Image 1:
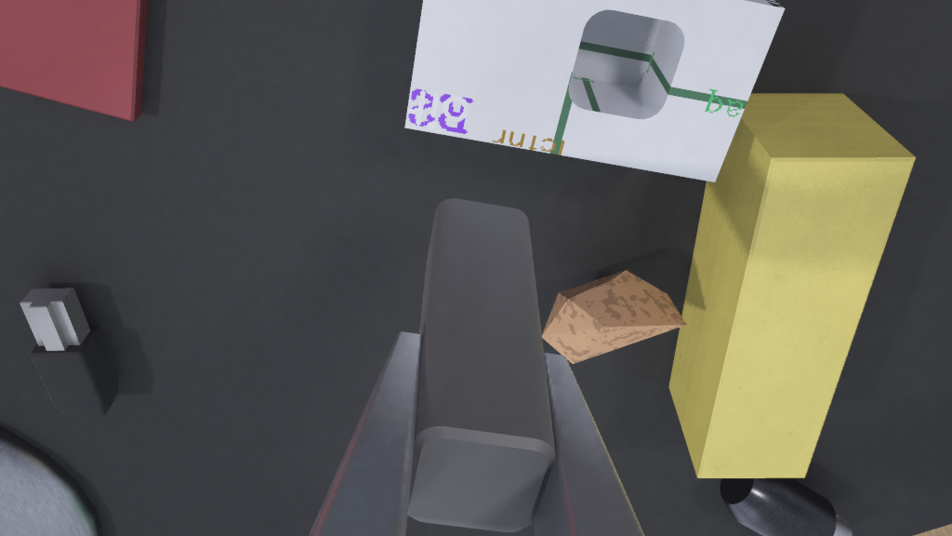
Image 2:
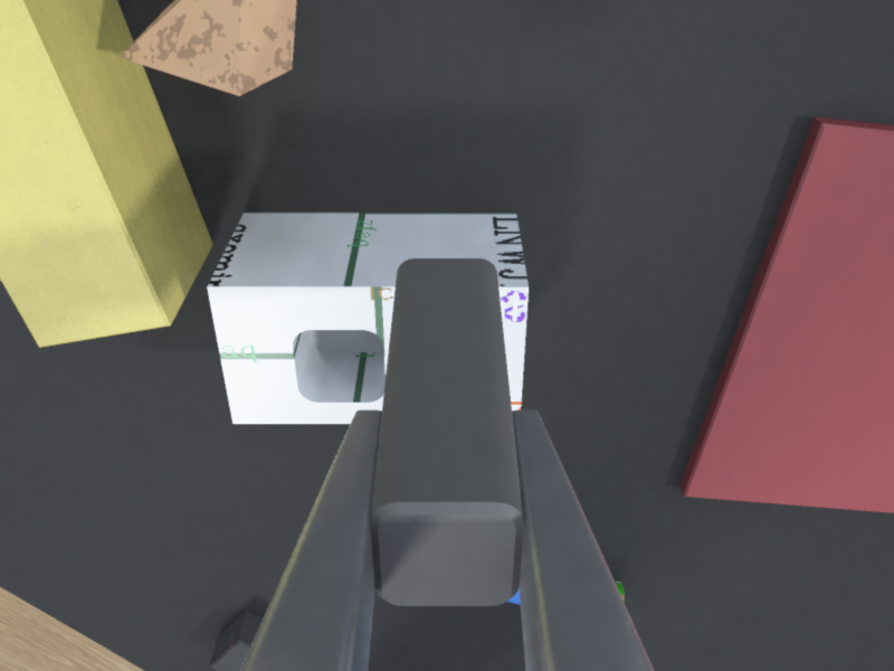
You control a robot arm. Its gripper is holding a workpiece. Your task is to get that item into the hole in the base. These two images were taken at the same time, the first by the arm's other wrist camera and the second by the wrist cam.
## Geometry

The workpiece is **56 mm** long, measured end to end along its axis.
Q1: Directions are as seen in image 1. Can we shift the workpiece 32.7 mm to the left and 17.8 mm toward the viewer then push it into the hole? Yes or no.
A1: No. That move goes the wrong way. Shift the workpiece 32.7 mm to the right and 17.8 mm toward the viewer. Then slide it straight in.
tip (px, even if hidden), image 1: [476, 240]
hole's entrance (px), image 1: [625, 66]
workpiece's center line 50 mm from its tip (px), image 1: [476, 446]
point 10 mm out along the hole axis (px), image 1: [634, 85]
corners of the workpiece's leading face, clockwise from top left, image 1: [443, 198], [525, 212], [508, 280], [430, 268]
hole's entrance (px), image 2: [340, 367]
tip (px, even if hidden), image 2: [447, 299]
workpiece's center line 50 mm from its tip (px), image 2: [447, 519]
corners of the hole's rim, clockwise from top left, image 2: [290, 329], [382, 329], [386, 402], [299, 402]
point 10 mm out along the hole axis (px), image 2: [334, 396]
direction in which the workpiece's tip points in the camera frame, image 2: [0.00, -0.55, 0.83]
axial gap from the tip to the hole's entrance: 21.4 mm
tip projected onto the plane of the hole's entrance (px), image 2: [447, 241]
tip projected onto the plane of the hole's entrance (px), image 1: [476, 186]
